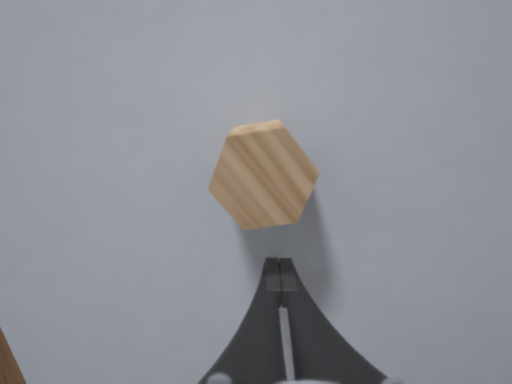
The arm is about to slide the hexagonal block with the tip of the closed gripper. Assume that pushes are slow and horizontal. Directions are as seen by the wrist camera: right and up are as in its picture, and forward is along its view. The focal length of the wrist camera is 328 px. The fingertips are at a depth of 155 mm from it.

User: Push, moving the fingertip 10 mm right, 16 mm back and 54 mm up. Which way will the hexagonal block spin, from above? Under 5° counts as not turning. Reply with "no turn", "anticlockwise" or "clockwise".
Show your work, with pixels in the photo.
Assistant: The push goes from (278, 265) to (303, 147).
In the photo, it goes mostly up.
The center of mass is at (262, 169). Projected to the push's height, it's at (262, 163).
The push's line passes right of the center of mass.
Pushing up, right of the center of mass, turns it counterclockwise.
Answer: anticlockwise

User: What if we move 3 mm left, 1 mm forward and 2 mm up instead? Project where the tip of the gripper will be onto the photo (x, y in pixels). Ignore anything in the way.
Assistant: (271, 259)
